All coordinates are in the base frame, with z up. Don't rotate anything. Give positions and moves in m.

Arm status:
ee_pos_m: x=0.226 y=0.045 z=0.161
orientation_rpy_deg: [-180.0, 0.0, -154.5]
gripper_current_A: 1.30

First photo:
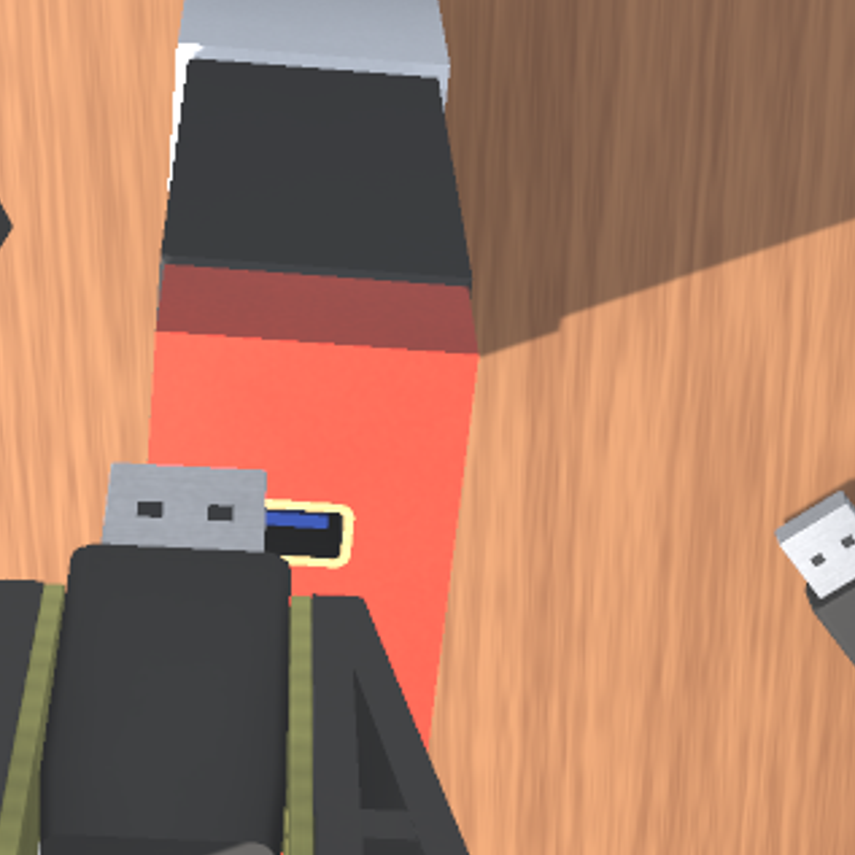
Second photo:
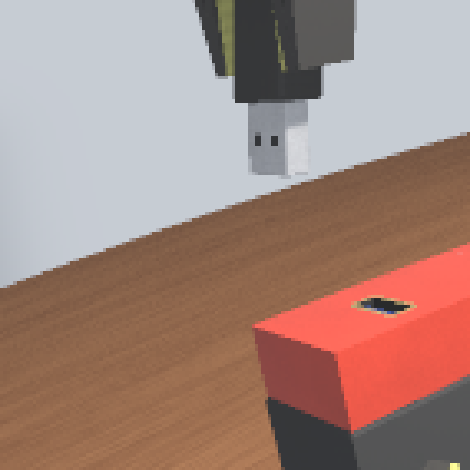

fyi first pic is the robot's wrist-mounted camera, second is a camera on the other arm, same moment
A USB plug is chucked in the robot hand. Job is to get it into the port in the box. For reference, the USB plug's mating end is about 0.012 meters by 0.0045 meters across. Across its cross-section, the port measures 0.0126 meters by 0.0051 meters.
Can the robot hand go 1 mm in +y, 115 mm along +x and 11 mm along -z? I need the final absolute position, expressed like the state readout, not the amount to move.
x=0.341 y=0.046 z=0.150

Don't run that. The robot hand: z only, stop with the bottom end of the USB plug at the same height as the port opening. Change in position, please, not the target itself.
x=0.000 y=0.000 z=-0.031
